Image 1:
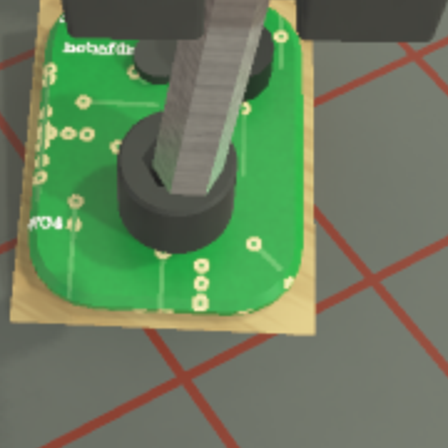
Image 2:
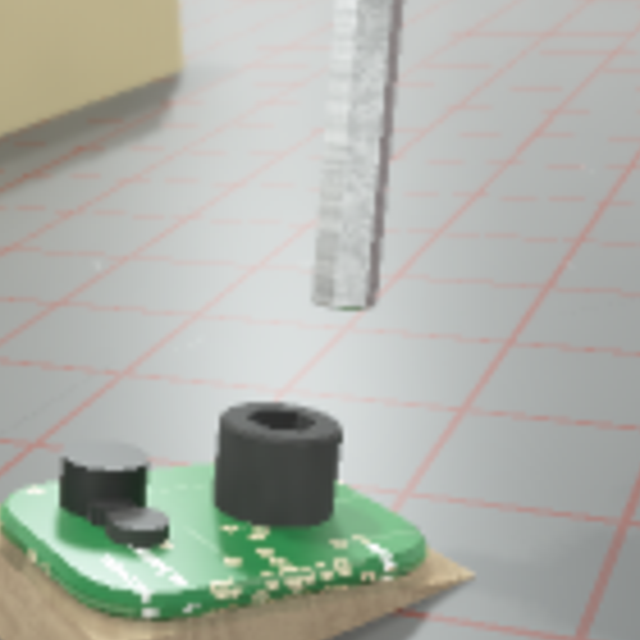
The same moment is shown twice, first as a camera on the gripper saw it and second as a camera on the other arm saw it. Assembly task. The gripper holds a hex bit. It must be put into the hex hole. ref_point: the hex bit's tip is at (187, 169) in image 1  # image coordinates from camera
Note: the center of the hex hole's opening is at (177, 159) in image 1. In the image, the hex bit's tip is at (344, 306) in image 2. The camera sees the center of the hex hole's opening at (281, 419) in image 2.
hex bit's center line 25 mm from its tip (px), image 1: (223, 21)
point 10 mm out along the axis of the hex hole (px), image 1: (178, 106)
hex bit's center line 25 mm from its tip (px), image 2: (367, 31)
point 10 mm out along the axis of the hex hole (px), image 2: (293, 314)
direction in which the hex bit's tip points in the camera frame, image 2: [-0.07, 0.98, 0.19]
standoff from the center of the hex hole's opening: 10 mm
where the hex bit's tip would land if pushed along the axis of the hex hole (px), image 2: (331, 410)
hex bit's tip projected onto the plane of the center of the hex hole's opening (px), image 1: (184, 221)
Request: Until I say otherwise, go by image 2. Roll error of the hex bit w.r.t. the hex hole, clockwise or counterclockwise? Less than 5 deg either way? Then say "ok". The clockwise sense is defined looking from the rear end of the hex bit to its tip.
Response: ok
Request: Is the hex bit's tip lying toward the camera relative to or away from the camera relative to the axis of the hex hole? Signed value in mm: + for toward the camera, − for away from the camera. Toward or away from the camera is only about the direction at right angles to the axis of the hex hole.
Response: -5
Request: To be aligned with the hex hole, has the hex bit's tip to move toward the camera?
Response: yes
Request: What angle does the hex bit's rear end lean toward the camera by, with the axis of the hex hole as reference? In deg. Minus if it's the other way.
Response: -5
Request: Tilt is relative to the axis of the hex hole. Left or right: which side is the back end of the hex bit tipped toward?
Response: Left
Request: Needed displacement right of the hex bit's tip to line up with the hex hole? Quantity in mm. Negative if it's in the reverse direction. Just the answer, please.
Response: -4
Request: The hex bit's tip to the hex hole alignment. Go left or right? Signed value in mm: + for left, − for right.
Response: 4
